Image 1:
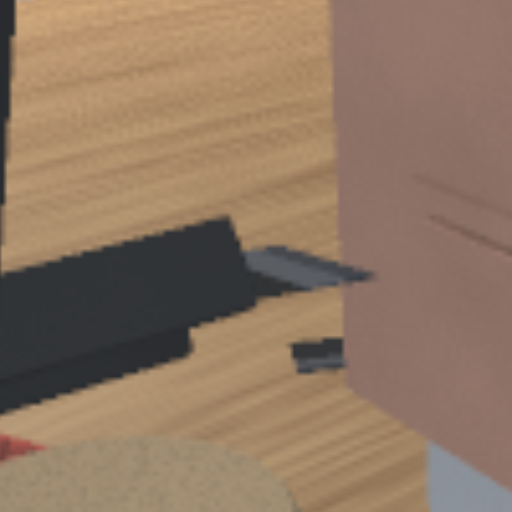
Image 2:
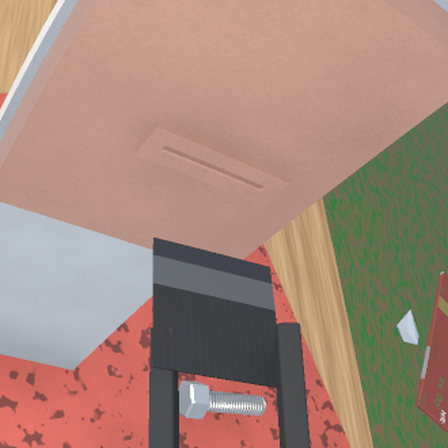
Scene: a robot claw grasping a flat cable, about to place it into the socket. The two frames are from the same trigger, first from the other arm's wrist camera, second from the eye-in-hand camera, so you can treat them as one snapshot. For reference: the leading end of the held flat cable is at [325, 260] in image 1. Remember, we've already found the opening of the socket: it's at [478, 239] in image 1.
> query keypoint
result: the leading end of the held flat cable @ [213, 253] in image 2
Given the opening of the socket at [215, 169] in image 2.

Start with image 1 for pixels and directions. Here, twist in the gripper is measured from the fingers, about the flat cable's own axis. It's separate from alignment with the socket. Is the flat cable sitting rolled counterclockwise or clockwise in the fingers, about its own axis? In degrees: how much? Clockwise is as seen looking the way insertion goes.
27° clockwise
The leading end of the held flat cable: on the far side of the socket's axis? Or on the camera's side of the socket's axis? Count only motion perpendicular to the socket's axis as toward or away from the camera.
Far side
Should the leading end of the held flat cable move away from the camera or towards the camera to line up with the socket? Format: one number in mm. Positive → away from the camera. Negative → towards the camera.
-0.8
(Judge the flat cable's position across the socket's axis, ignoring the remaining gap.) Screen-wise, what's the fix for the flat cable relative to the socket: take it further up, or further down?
Take it further down on the screen.
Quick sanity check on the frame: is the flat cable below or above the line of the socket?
Above
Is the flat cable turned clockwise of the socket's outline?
No.
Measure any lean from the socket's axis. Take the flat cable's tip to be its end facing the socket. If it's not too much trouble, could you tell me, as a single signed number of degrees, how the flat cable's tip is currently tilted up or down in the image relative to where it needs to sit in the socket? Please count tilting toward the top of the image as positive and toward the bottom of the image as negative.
-5°
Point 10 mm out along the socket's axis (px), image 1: [418, 257]
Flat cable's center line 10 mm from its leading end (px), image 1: [256, 273]
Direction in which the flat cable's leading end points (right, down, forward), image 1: [0.81, -0.04, 0.59]
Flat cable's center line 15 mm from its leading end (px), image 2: [217, 321]
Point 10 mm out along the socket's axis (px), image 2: [215, 206]
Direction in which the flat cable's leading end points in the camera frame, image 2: [-0.11, -0.86, 0.50]
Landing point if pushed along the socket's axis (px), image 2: [213, 159]
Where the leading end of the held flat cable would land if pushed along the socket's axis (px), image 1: [468, 219]
